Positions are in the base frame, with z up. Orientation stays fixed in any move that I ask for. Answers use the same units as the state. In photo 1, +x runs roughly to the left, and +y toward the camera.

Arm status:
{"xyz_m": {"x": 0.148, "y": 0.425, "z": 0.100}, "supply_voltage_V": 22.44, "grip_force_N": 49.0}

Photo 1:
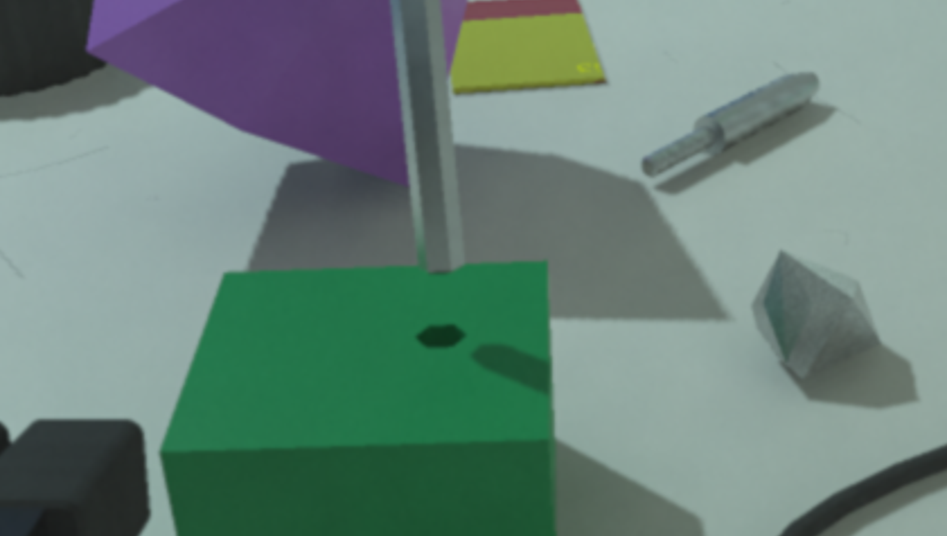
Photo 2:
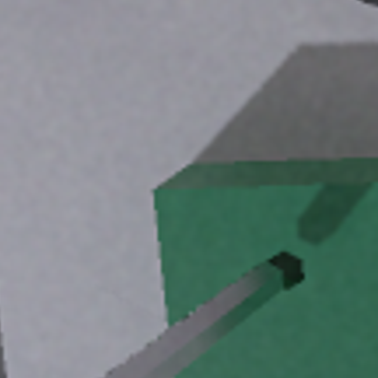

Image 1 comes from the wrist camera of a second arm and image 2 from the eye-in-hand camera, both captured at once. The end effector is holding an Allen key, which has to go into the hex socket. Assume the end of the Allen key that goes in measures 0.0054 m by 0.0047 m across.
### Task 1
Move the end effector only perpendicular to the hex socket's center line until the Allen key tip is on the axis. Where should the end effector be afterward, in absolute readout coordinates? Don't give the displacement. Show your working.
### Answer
Now at {"x": 0.148, "y": 0.425, "z": 0.100}
Move by {"x": 0.001, "y": 0.001, "z": 0.000}
x: 0.148 + 0.001 = 0.149
y: 0.425 + 0.001 = 0.426
z: 0.100 + 0.000 = 0.100
So: {"x": 0.149, "y": 0.426, "z": 0.100}
